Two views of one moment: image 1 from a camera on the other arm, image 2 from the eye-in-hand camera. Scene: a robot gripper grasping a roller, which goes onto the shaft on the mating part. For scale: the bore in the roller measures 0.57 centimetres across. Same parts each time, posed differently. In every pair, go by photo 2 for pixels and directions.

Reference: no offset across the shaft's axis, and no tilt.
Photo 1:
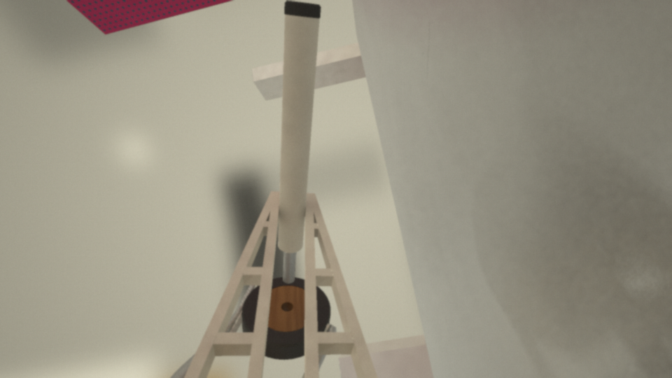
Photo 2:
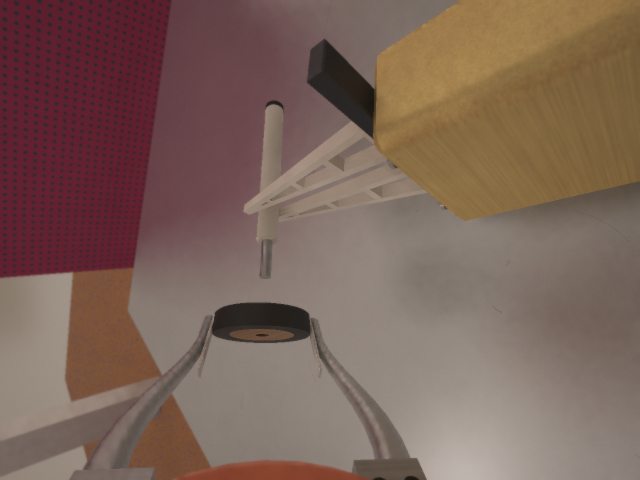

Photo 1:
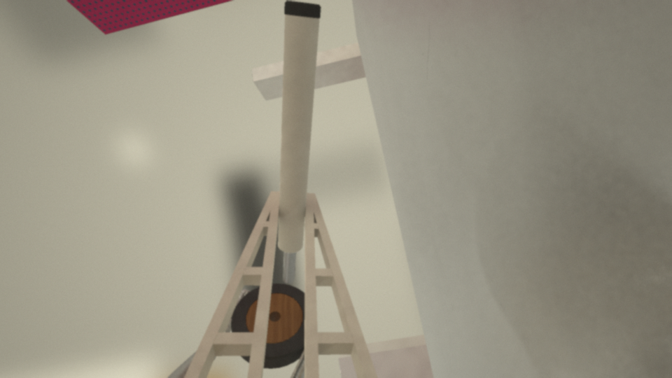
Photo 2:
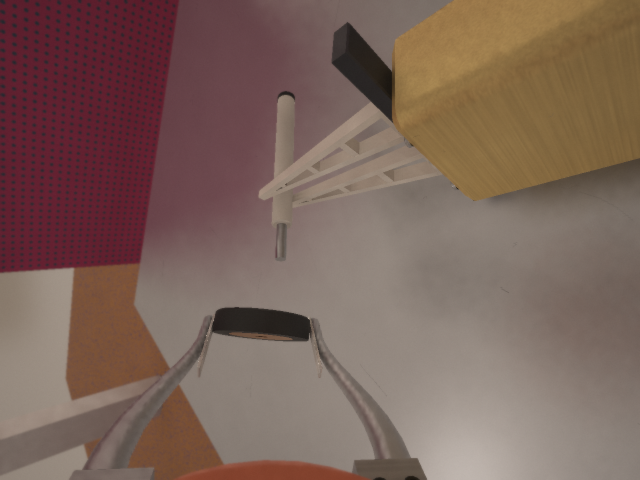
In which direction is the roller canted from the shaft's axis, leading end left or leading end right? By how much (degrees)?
Right, 4 degrees
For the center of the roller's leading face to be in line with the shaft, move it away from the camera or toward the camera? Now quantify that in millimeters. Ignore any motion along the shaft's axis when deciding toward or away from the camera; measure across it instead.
Away, 1.2 mm
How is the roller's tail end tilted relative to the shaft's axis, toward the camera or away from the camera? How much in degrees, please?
Away, 6 degrees
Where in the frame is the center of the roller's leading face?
(263, 315)
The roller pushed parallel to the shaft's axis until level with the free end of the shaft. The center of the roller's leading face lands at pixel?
(267, 257)
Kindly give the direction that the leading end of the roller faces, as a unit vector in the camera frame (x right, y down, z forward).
[0.08, -0.94, 0.35]

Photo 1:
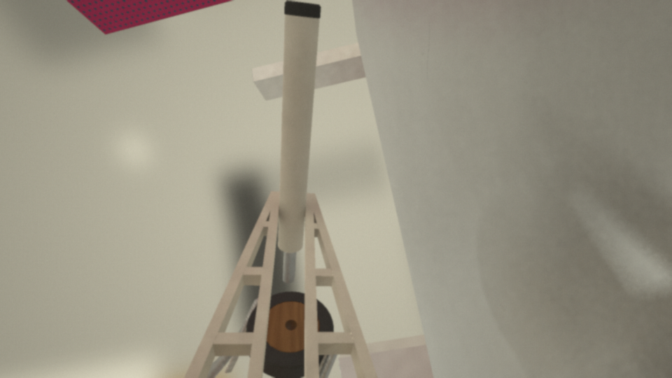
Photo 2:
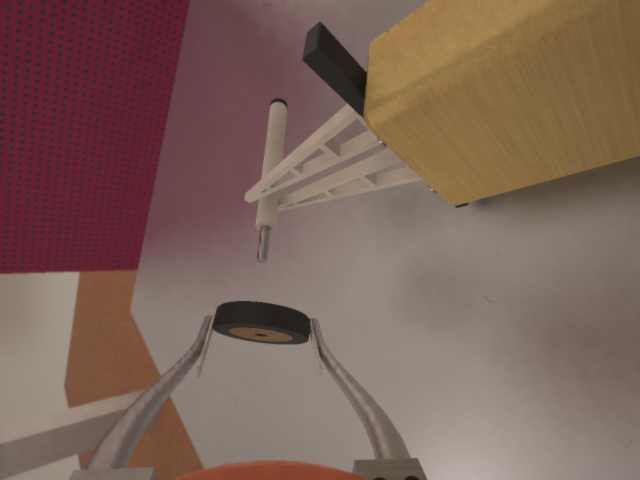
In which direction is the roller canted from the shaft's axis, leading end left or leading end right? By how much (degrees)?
Right, 4 degrees
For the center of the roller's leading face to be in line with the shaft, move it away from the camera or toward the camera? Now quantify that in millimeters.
Away, 1.0 mm
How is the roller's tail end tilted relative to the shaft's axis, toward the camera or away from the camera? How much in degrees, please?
Away, 2 degrees
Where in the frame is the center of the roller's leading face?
(264, 314)
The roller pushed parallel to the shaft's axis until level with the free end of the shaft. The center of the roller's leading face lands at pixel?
(269, 260)
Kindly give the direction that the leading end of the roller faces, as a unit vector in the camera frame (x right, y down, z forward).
[0.10, -0.89, 0.44]

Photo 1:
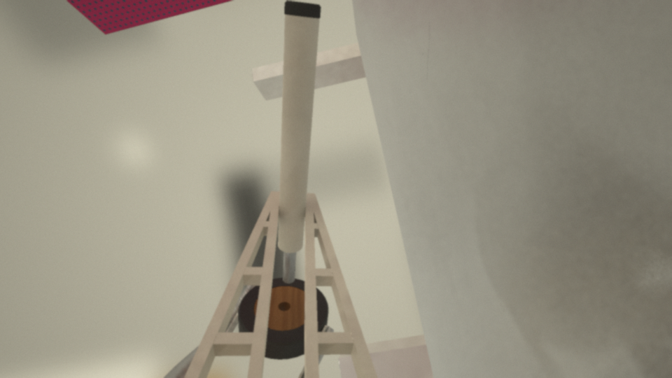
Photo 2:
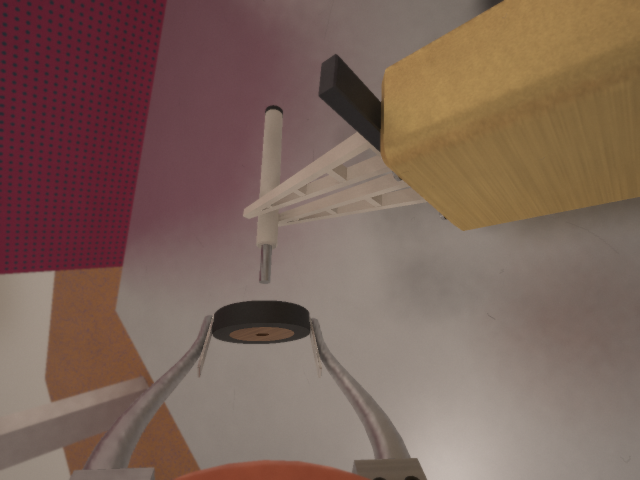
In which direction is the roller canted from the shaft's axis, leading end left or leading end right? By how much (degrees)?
Left, 2 degrees
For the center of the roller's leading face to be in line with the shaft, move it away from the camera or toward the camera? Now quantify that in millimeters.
Away, 2.0 mm
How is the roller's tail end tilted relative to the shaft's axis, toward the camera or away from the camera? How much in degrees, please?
Toward, 2 degrees
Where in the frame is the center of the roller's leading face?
(262, 314)
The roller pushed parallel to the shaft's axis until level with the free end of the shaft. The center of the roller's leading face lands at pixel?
(264, 280)
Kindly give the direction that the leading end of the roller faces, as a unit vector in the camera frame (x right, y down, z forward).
[-0.05, -0.89, 0.46]

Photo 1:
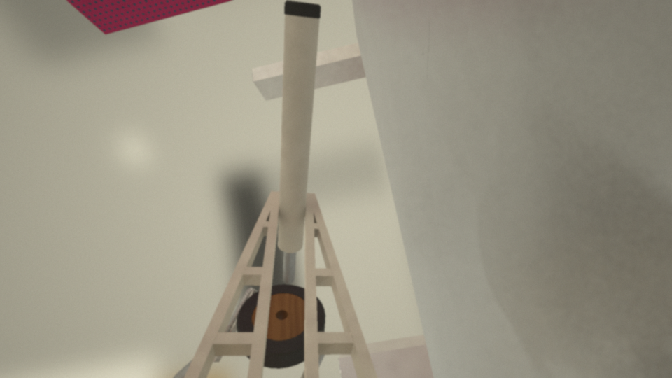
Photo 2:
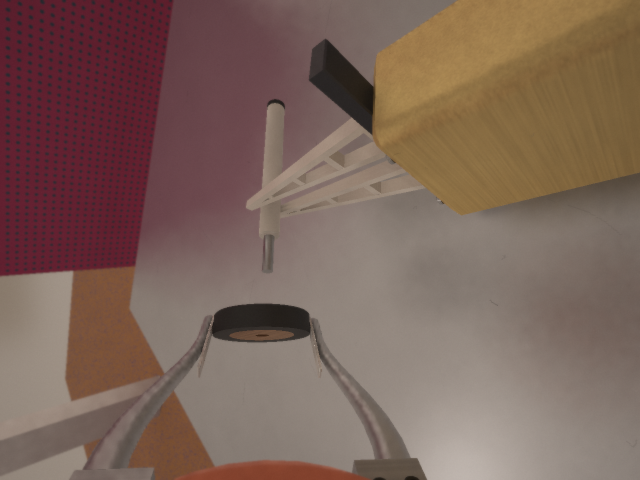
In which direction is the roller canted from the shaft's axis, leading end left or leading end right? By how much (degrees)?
Left, 2 degrees
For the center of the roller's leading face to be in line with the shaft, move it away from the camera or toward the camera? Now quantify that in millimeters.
Away, 2.5 mm
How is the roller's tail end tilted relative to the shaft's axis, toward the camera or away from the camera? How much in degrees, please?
Away, 1 degree
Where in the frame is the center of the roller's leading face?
(262, 314)
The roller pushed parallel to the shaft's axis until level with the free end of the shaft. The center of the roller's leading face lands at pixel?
(265, 269)
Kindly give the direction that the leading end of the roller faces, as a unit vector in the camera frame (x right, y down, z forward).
[-0.04, -0.91, 0.41]
